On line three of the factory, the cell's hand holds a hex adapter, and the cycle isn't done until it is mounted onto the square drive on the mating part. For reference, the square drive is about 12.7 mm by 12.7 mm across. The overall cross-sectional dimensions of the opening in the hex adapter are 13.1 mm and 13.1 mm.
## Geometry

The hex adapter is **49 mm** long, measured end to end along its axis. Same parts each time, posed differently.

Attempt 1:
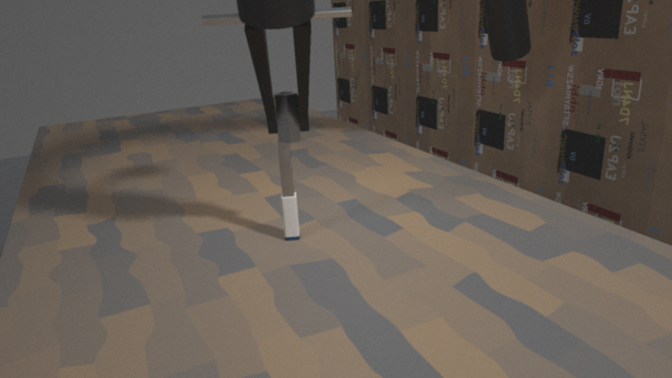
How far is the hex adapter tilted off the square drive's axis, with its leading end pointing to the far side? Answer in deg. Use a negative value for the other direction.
0
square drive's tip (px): [283, 140]
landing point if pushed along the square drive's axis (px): [289, 140]

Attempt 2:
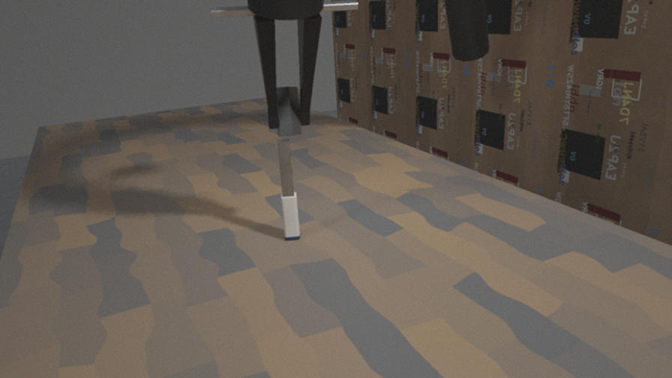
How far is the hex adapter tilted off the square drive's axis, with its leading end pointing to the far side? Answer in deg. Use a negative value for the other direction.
-14
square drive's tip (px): [283, 140]
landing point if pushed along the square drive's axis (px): [290, 139]

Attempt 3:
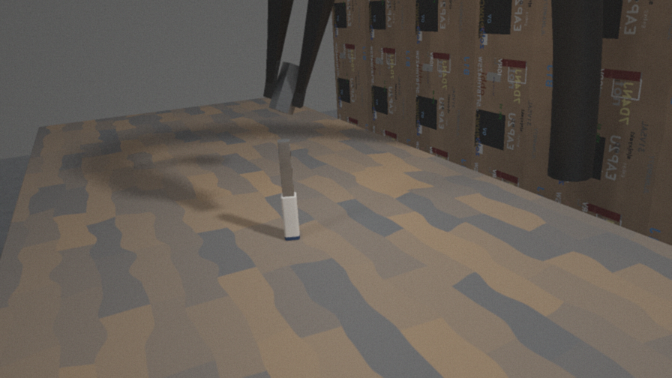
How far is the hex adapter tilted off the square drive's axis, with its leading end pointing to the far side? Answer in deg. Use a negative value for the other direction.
-12
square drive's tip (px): [283, 140]
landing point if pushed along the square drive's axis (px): [283, 139]

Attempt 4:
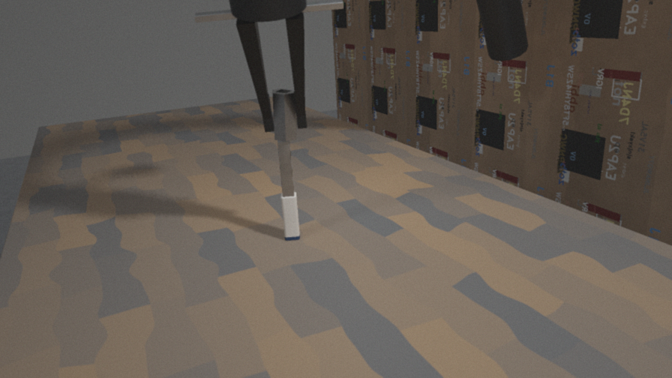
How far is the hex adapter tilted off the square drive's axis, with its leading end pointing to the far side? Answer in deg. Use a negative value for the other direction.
5
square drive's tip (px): [283, 140]
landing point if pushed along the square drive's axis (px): [285, 140]

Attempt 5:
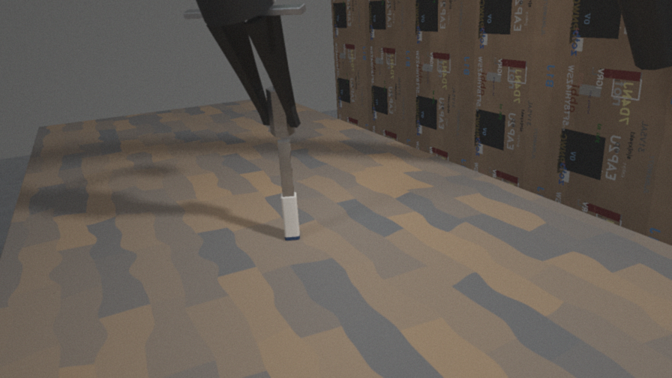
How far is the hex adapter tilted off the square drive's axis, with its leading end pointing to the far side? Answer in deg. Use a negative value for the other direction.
8
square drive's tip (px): [283, 140]
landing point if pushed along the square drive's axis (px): [283, 139]

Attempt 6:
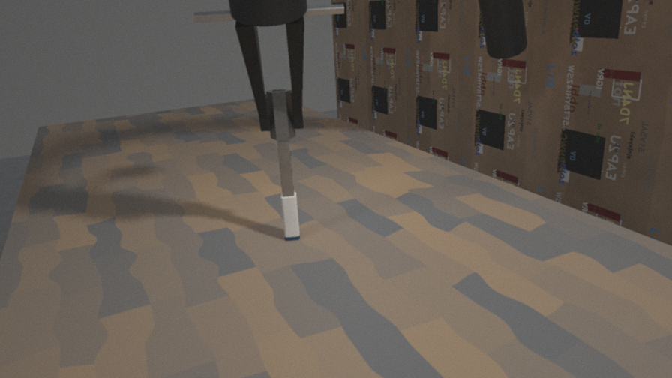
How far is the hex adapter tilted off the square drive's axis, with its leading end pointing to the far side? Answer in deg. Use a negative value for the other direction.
0
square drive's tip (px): [283, 140]
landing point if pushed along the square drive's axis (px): [283, 140]

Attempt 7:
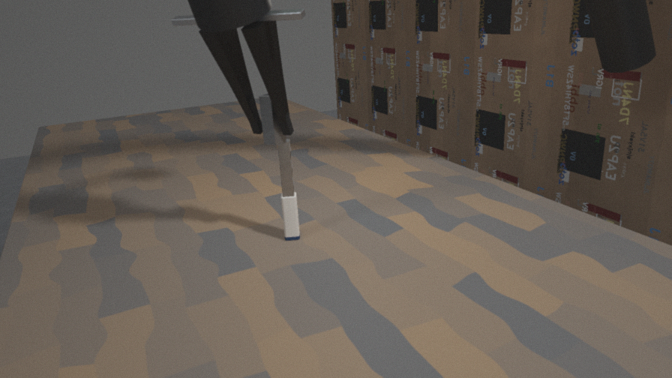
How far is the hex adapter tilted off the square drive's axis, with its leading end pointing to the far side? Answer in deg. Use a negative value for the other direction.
0
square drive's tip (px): [283, 140]
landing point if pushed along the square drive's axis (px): [275, 142]

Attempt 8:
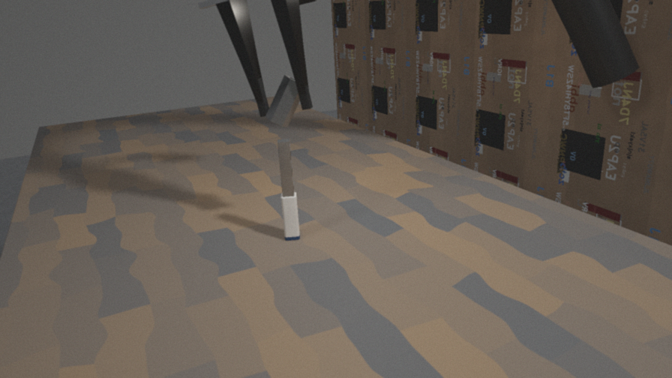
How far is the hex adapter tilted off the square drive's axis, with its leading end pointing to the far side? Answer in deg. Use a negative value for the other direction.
0
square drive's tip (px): [283, 140]
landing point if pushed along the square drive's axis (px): [277, 136]
